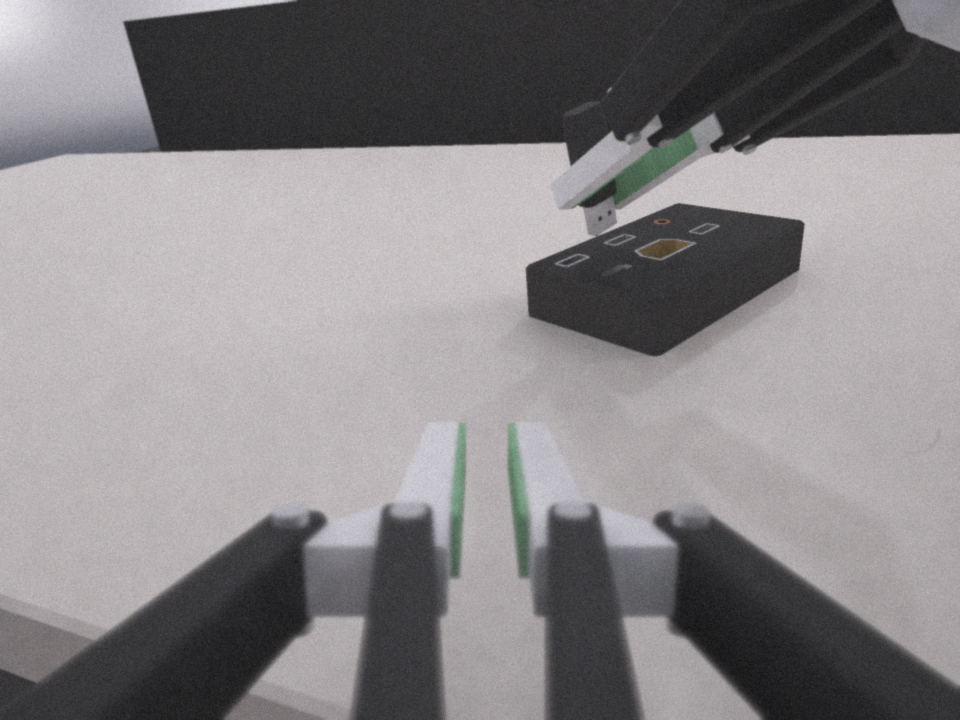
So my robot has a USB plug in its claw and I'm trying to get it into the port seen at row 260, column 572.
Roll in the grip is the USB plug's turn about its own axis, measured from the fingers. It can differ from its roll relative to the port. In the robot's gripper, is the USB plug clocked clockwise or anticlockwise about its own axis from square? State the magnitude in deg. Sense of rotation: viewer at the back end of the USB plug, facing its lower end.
0°
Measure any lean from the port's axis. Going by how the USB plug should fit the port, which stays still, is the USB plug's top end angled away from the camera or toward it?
The top end is angled 6 degrees toward the camera.
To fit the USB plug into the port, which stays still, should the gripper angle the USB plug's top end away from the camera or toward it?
Angle the top end 6 degrees away from the camera.
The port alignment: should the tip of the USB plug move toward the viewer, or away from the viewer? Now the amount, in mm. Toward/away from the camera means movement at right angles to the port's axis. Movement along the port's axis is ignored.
Toward, 1.7 mm
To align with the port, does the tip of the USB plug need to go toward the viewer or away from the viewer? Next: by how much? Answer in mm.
Toward, 1.7 mm
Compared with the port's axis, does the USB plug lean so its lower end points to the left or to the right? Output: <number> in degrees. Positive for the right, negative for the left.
9
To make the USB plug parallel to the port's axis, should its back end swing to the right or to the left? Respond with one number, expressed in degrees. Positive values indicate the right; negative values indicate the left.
9
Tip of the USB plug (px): (602, 229)
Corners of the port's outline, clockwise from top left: (557, 263), (578, 254), (587, 257), (566, 266)
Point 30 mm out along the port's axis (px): (569, 182)
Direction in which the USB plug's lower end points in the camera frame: [0.25, 0.82, 0.51]
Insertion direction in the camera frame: [0.09, 0.89, 0.45]
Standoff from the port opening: 11.3 mm
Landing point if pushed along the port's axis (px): (603, 257)
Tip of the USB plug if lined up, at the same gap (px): (571, 231)
